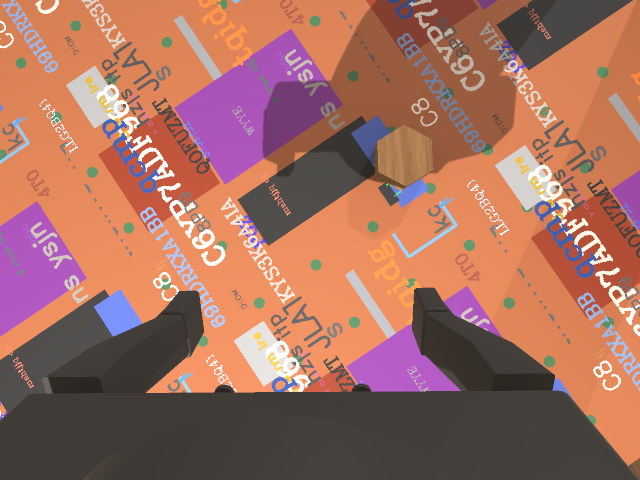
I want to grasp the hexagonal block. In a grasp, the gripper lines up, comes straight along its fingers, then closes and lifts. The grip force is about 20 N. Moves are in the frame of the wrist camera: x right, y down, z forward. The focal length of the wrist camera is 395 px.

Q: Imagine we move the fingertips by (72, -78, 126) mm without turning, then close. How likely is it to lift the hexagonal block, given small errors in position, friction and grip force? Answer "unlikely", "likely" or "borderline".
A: likely

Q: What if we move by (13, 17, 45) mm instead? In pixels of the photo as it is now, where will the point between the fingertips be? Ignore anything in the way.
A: (335, 327)

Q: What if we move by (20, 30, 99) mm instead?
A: (342, 329)

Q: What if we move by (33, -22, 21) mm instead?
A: (381, 254)

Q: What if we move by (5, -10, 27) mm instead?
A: (318, 279)

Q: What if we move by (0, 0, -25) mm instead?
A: (304, 324)

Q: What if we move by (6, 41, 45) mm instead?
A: (321, 375)

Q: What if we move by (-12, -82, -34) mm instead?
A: (263, 68)

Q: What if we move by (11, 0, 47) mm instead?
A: (330, 294)
